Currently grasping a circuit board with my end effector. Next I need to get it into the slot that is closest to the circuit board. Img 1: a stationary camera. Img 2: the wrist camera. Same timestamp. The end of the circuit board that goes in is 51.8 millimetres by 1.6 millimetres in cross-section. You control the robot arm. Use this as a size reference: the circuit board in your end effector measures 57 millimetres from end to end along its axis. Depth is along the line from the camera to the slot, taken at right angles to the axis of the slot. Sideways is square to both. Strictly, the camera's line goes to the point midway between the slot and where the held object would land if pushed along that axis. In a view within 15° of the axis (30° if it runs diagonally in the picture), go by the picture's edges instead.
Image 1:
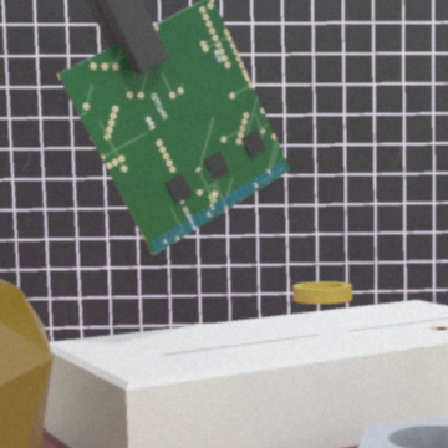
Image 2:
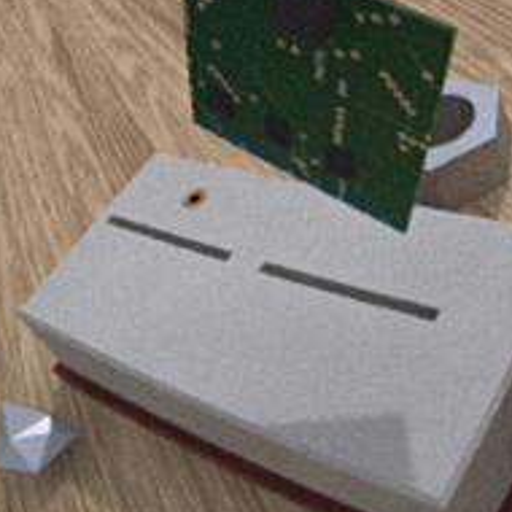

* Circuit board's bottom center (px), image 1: (223,211)
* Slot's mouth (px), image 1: (243,344)
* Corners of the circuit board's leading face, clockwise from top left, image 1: (153,253), (286,171), (289,171), (155,254)
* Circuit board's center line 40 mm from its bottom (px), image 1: (164,90)
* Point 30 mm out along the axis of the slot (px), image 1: (240,247)
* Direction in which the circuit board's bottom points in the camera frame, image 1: [0.37, 0.84, 0.38]
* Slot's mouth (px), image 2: (342,289)
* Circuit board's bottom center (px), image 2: (296,174)
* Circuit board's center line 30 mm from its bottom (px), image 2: (301,79)
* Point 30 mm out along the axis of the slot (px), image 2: (296,207)
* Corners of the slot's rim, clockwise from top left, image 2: (264,261), (441,309), (434,321), (257,271)
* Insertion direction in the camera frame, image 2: [0.33, 0.76, 0.56]
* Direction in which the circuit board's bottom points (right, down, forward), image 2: [-0.08, 0.66, 0.75]
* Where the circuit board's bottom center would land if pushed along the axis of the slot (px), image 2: (360,294)
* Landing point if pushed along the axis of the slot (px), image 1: (227,346)

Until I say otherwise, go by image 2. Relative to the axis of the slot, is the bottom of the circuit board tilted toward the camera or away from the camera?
Away

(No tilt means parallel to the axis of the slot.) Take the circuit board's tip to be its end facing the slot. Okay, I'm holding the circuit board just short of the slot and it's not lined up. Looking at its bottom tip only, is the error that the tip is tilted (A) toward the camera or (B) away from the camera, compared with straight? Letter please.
B

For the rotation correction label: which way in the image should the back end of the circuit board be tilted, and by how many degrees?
Left, 17°

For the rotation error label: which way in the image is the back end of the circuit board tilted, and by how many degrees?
Right, 17°

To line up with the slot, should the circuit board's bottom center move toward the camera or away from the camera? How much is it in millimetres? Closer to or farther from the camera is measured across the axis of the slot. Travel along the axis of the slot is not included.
Away, 4.3 mm

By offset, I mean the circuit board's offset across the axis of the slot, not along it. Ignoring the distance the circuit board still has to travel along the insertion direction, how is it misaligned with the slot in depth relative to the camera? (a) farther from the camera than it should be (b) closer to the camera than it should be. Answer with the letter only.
b
